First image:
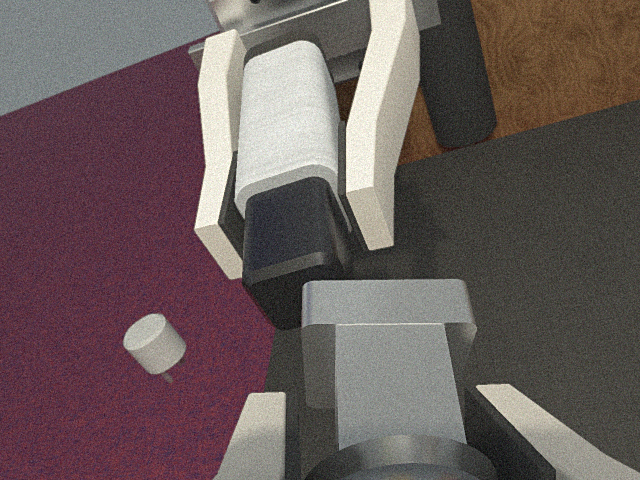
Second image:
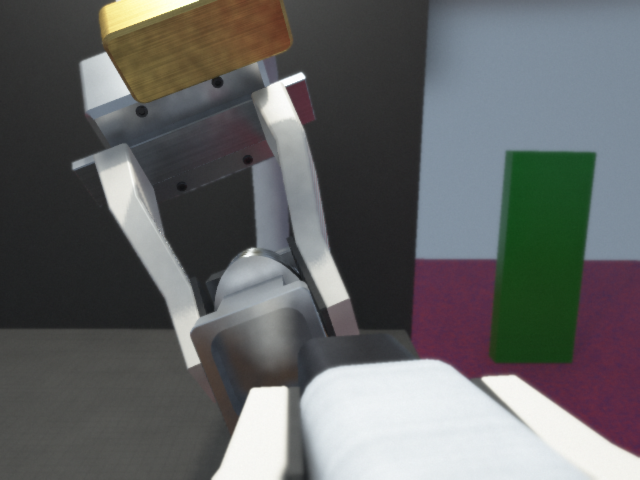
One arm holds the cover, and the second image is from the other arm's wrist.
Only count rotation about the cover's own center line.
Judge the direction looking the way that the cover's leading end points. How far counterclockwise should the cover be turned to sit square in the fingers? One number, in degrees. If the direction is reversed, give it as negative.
-2
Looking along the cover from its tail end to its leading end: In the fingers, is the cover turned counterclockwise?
yes
